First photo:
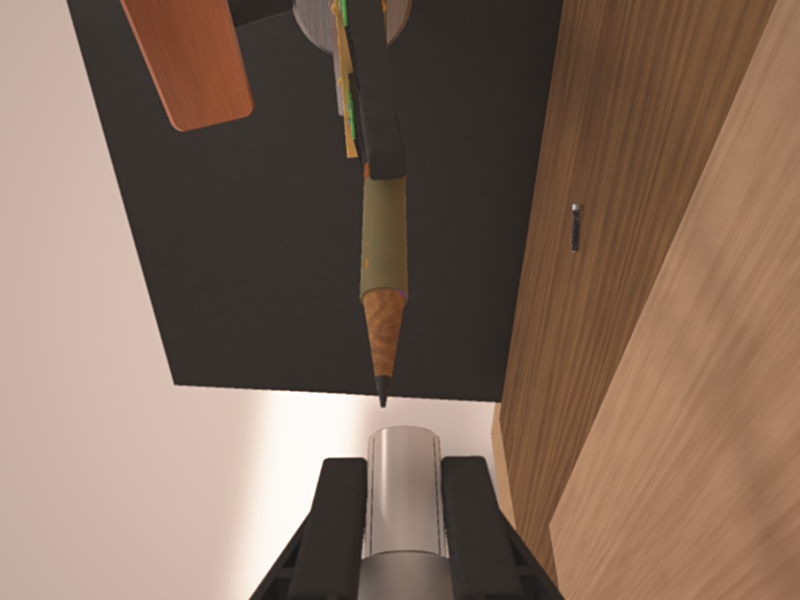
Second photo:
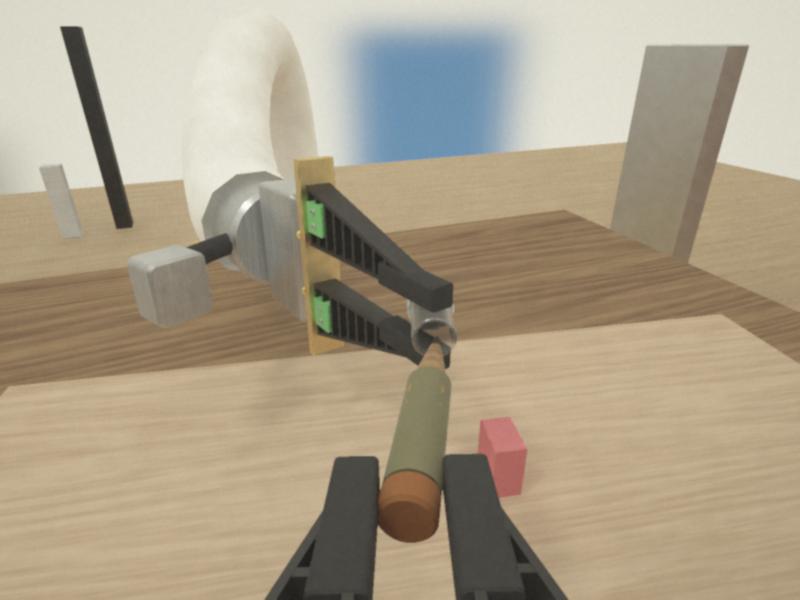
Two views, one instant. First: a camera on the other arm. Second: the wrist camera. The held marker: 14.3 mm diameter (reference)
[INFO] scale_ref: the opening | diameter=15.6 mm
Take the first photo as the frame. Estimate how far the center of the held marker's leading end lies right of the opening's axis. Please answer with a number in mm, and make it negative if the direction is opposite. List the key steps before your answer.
Leading end at (383, 407), opening at (403, 440)
Gap along the axis ≈ 9.4 mm
Pushed straight in, it lands at (382, 441)
Its miss has a component of 21.3 px left
Scale that way ≈ 3.95 px/mm
Offset = 21.3 / 3.95 = 5.4 mm
Final answer: -5.4

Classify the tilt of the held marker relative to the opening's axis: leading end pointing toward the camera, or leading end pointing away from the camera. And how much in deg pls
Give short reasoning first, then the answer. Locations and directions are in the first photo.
Leading end at (383, 407)
50 mm back along its center line: (384, 254)
If it were straight, that would be at (385, 267)
The difference has a component of 15.0 px toward the camera
At about 2.13 px/mm, that's 15.0 / 2.13 = 7.0 mm
Its rear end leans asin(7.0 / 50) = 8° that way, so its leading end points away from the camera
Final answer: 8° away
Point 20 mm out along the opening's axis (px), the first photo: (403, 371)
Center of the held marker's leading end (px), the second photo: (437, 338)
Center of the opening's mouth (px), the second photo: (434, 339)
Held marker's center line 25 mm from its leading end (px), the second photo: (431, 372)
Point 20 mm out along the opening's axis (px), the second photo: (437, 364)
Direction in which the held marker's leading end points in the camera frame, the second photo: [0.14, -0.39, 0.91]
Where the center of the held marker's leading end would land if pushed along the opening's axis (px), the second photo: (435, 327)

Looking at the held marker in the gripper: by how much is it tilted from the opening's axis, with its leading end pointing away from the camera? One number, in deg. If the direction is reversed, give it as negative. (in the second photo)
1
